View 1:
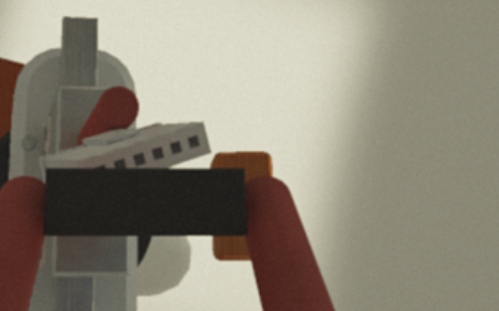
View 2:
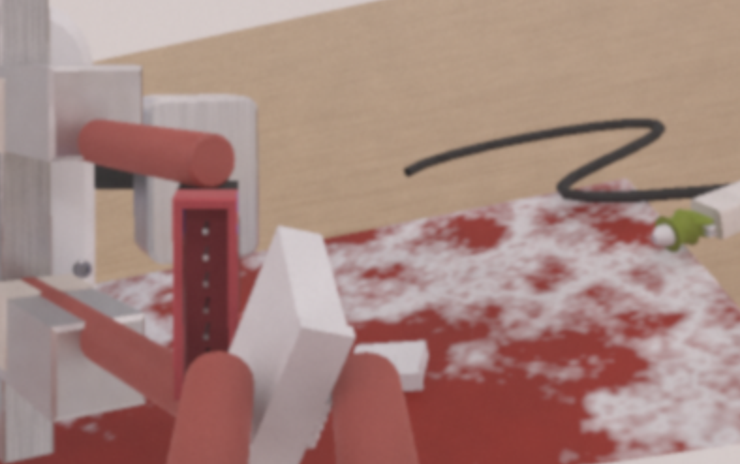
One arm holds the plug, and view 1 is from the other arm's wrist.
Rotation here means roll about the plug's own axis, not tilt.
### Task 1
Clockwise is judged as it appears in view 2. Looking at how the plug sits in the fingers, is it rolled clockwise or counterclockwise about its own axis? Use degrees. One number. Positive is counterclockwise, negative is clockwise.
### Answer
-19
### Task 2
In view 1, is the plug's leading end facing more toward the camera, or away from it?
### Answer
Toward
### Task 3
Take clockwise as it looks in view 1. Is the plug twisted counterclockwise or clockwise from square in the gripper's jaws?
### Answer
Counterclockwise
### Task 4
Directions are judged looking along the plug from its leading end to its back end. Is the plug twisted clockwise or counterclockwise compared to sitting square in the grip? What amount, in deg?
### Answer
19° counterclockwise
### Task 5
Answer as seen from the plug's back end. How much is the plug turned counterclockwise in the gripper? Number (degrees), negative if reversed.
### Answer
-19
